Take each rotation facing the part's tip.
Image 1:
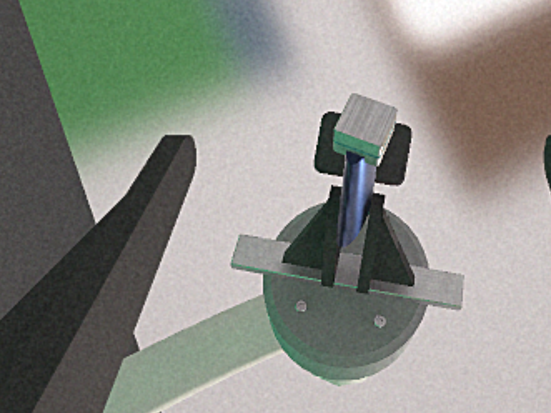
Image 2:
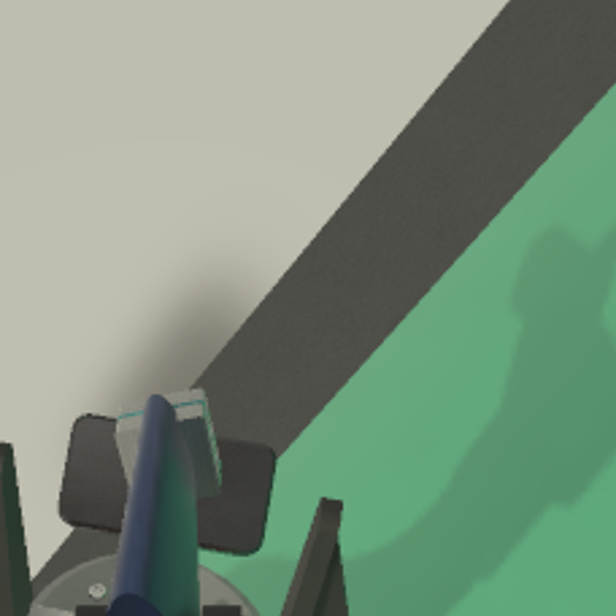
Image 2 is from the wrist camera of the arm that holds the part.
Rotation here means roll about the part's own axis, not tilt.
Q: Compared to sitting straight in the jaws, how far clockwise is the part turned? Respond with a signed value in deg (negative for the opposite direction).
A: +11.5
